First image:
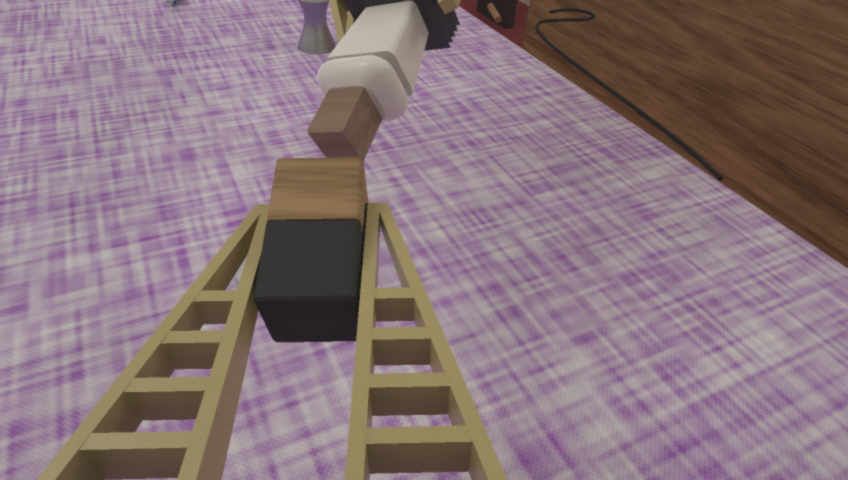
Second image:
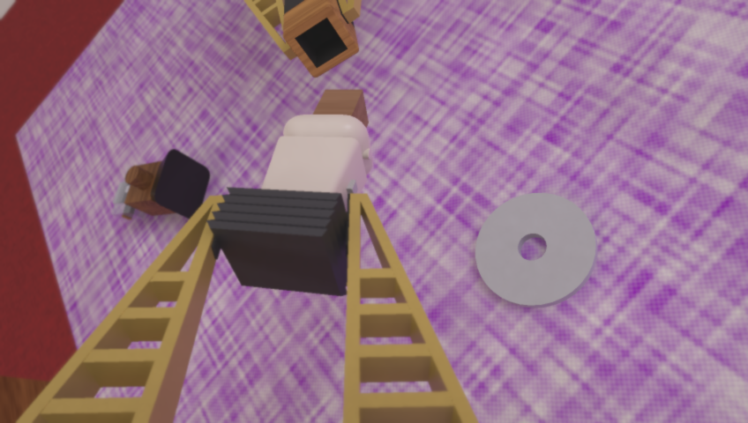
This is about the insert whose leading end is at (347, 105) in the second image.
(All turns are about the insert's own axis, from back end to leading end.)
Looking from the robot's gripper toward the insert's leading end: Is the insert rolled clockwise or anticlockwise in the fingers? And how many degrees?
8.4° anticlockwise
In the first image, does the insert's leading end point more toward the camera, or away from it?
Toward
